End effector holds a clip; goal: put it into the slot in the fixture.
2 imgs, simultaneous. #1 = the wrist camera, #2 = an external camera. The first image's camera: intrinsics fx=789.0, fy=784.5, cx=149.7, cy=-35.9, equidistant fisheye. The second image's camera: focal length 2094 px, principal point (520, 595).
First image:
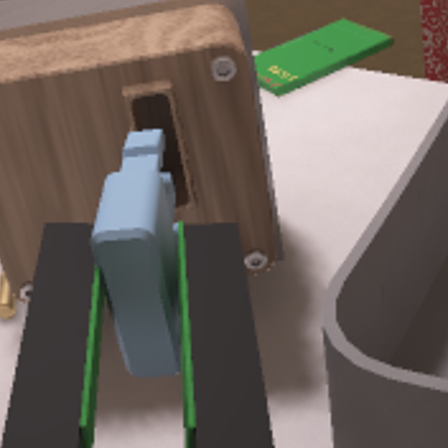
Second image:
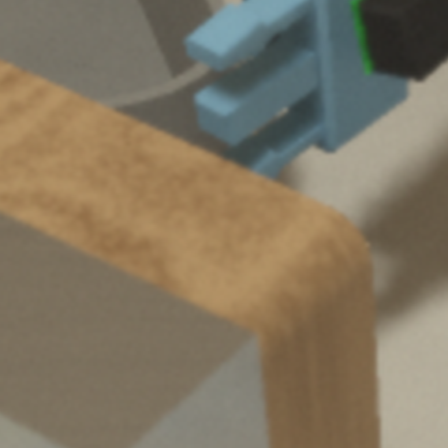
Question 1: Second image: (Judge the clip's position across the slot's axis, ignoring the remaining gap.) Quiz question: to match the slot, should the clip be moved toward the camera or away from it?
Away from it

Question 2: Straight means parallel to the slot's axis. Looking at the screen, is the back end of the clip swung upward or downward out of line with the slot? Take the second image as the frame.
downward

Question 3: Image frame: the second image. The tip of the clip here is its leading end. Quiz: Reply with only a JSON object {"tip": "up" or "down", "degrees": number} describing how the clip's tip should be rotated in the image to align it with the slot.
{"tip": "down", "degrees": 3}

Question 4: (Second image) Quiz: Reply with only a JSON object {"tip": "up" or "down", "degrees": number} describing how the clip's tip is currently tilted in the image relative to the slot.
{"tip": "up", "degrees": 3}

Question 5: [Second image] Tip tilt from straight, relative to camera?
3° away from the camera.

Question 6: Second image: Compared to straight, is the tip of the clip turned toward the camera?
No

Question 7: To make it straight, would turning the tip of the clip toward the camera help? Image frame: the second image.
Yes

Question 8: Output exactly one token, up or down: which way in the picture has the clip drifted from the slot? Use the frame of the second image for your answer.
up

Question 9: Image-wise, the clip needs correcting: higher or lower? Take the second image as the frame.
Lower

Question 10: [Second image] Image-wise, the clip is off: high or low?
High
